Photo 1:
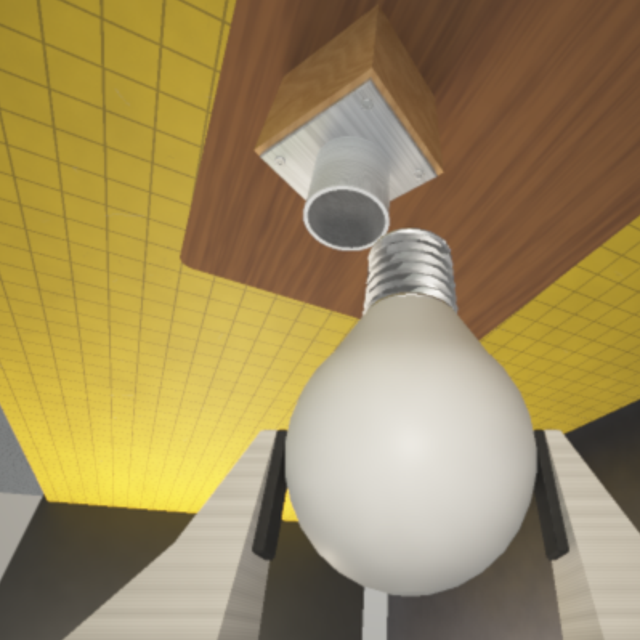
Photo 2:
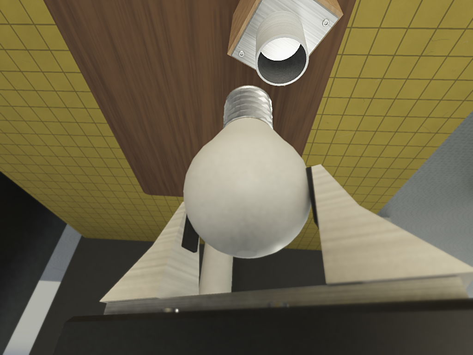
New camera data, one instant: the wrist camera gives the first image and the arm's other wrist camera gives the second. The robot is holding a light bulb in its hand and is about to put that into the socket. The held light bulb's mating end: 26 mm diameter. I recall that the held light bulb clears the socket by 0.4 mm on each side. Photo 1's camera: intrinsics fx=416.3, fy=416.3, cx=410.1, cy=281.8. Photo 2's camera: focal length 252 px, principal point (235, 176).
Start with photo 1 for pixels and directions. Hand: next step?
Shift the light bulb 21.3 mm left and 5.0 mm to the far side. Then push it straight in.
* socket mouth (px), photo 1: (346, 220)
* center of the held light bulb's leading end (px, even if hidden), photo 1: (410, 257)
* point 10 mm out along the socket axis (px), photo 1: (344, 241)
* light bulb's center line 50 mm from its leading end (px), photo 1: (410, 412)
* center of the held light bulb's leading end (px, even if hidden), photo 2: (248, 104)
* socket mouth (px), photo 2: (281, 62)
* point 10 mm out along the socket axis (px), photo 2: (282, 72)
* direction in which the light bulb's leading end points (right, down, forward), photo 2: [0.04, -0.81, 0.58]
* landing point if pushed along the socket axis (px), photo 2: (249, 82)
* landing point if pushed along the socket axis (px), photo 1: (409, 213)
